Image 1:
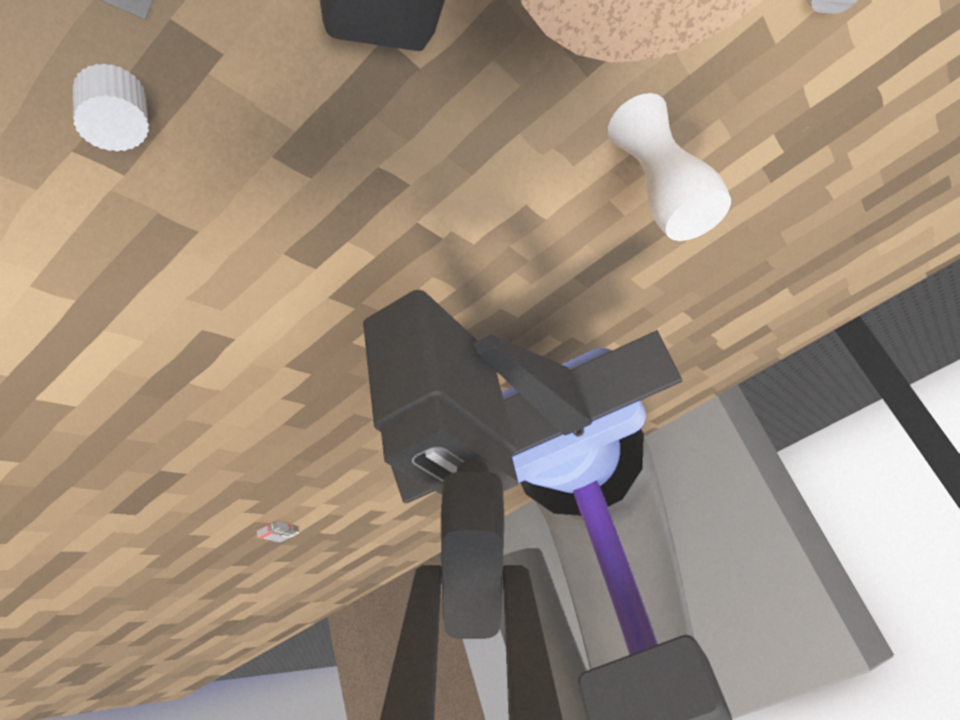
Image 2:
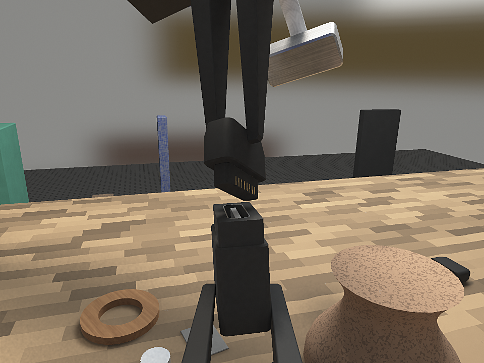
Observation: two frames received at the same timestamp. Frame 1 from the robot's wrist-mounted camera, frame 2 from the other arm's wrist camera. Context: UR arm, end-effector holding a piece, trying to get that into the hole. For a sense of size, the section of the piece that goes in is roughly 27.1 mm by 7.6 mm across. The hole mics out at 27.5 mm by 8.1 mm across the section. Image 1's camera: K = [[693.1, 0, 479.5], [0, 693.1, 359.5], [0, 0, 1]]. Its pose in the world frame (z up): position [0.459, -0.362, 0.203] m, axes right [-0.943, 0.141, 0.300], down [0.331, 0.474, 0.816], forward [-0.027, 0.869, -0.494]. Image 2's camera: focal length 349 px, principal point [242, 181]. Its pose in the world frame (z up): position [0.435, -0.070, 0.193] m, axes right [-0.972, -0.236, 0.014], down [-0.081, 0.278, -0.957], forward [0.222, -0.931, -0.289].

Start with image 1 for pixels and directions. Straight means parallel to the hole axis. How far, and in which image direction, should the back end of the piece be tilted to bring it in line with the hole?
7.5° to the right
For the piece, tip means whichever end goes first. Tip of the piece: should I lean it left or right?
Left.
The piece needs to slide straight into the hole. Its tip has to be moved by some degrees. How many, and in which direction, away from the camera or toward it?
24.7 degrees, toward the camera.
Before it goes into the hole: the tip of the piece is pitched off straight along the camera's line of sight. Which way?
Away from the lens
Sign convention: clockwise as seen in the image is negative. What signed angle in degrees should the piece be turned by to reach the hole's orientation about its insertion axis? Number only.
34.4
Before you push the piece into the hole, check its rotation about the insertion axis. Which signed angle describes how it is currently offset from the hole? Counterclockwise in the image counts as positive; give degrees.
-34.4°
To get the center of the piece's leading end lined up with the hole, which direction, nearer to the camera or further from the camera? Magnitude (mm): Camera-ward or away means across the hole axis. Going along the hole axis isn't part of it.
nearer, 3.2 mm
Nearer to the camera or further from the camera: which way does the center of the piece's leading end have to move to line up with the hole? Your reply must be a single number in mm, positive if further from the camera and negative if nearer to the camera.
-3.2
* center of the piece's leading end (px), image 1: [472, 506]
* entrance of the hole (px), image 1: [455, 472]
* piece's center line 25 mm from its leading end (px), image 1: [472, 583]
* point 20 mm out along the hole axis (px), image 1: [469, 549]
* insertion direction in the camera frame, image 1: [-0.18, -0.77, 0.62]
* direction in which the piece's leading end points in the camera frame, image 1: [-0.01, -0.46, 0.89]
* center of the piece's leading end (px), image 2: [237, 192]
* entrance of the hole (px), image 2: [235, 210]
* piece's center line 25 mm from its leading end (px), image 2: [236, 136]
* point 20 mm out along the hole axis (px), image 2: [232, 163]
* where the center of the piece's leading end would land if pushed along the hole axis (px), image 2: [238, 212]
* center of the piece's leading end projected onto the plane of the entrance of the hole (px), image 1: [466, 477]
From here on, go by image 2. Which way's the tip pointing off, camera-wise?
Toward the camera.
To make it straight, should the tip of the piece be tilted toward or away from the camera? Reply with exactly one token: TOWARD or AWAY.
AWAY
